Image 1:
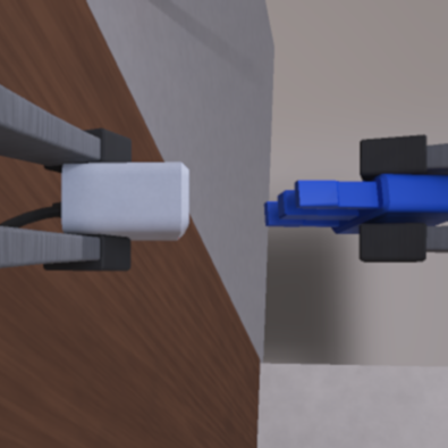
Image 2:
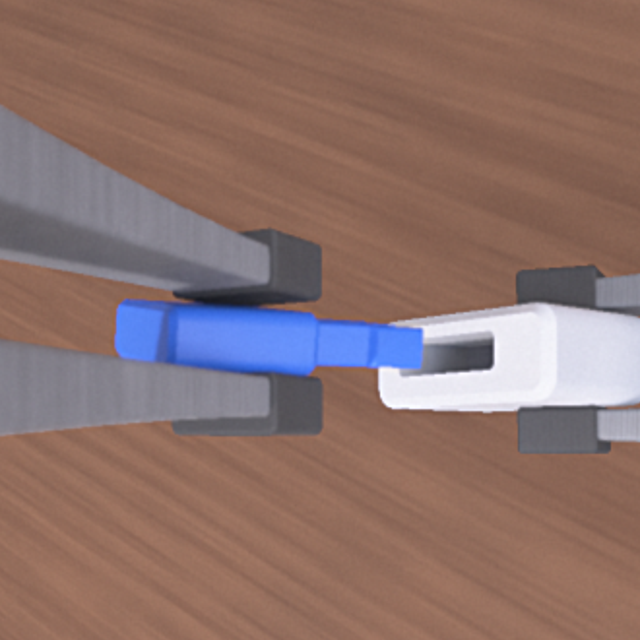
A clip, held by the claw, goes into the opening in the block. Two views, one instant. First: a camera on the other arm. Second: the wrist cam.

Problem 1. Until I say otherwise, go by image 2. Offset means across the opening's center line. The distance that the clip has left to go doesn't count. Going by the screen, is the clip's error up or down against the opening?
The error is up on the screen.
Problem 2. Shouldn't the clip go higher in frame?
No
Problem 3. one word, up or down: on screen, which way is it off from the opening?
up
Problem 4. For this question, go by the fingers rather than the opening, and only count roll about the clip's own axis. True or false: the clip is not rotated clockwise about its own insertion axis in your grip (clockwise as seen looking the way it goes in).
False
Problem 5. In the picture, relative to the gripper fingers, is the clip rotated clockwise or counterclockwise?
It's rotated clockwise.
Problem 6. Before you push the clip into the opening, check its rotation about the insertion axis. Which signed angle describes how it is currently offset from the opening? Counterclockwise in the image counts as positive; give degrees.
-10°
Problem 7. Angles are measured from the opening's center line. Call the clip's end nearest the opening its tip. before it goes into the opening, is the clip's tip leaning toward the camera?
yes
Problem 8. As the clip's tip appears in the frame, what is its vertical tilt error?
Tip tilted up
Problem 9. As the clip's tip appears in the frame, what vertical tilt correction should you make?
Tip tilted down
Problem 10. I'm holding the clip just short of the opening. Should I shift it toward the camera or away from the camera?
I should shift it away from the camera.
